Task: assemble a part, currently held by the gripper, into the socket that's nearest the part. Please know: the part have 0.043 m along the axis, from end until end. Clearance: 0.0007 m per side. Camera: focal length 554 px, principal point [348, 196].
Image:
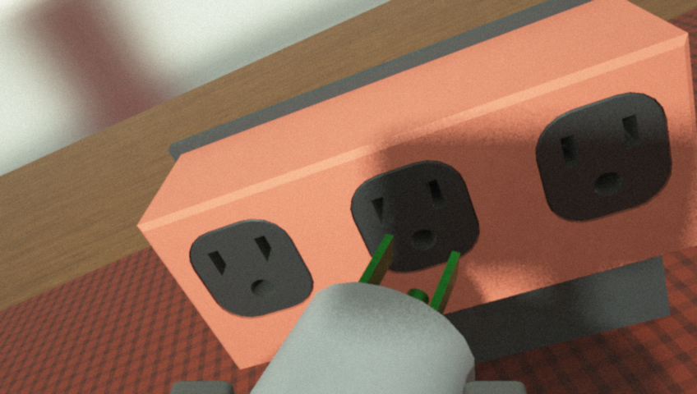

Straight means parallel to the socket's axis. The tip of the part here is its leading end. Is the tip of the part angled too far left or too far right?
Too far right
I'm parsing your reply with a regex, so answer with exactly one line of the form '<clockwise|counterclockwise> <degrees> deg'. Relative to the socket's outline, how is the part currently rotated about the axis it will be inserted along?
clockwise 22 deg
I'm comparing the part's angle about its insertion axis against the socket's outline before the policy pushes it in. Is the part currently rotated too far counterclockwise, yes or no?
No.
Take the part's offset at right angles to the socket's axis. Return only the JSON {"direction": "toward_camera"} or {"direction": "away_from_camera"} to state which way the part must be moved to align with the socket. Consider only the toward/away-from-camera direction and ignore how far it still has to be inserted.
{"direction": "away_from_camera"}
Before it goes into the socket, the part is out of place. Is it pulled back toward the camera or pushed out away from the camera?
Pulled back
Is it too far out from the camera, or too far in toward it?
Too far in toward the camera, 3 mm.
